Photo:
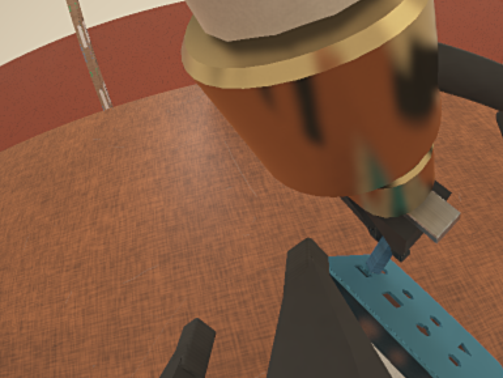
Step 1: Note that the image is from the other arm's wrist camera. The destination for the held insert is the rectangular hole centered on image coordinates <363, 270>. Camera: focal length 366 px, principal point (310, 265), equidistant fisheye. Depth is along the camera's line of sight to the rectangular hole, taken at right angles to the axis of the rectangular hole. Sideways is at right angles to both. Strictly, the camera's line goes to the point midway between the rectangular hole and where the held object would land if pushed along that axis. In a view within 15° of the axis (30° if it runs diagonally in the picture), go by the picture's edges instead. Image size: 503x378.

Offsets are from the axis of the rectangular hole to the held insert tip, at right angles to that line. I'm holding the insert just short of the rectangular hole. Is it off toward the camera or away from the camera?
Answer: It's off away from the camera.
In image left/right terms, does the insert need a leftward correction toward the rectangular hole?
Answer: Yes
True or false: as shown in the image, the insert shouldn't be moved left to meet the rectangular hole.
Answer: False
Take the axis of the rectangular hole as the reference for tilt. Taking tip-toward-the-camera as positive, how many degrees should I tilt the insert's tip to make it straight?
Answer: 10.3 degrees
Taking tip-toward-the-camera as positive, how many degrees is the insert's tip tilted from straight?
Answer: -10.3 degrees
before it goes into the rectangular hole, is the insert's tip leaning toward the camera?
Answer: no
